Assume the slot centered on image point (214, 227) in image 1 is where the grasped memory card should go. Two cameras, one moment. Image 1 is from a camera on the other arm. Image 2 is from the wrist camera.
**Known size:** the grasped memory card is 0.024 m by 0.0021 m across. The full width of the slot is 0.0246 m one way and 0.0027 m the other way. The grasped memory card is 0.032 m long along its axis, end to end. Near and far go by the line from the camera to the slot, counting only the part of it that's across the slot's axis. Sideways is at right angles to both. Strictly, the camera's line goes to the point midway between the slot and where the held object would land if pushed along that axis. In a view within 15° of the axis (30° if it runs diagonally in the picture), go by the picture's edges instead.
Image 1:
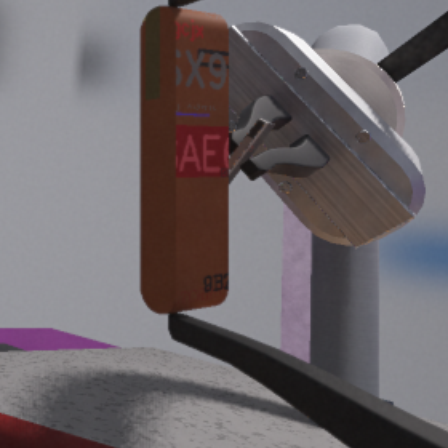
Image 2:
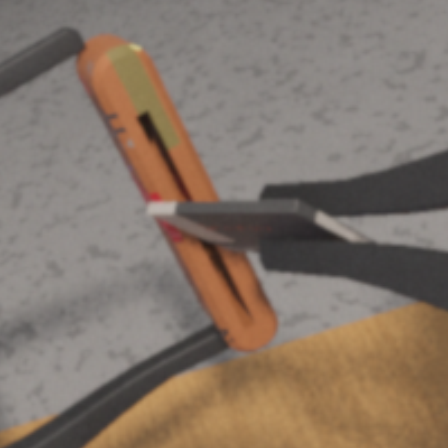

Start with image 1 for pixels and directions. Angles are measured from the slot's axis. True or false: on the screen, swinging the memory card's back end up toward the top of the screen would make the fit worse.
True
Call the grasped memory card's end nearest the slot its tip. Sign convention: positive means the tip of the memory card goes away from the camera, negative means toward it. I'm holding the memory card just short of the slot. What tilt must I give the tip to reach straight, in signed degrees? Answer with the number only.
32
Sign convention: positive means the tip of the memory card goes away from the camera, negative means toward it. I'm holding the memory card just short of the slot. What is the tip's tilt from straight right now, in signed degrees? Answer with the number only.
-32
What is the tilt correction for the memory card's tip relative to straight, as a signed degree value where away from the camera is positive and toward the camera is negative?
+32°
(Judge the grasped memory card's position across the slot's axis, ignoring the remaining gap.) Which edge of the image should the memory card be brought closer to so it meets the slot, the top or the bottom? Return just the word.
bottom
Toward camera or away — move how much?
3 mm away from the camera.
